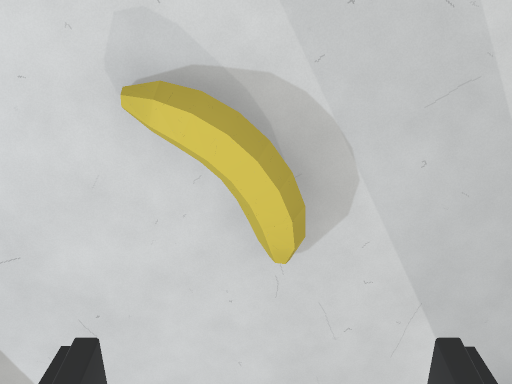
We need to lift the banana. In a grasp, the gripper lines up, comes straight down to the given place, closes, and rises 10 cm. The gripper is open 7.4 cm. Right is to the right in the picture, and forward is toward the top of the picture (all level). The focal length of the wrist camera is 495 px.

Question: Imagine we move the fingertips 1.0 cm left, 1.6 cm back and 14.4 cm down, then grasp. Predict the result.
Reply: It's held firmly, and lifts cleanly.

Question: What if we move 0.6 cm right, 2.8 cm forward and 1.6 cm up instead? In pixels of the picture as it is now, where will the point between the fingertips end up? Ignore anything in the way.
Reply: (301, 311)

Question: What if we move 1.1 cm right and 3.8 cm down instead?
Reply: (302, 269)

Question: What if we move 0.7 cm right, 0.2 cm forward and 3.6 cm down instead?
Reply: (289, 267)
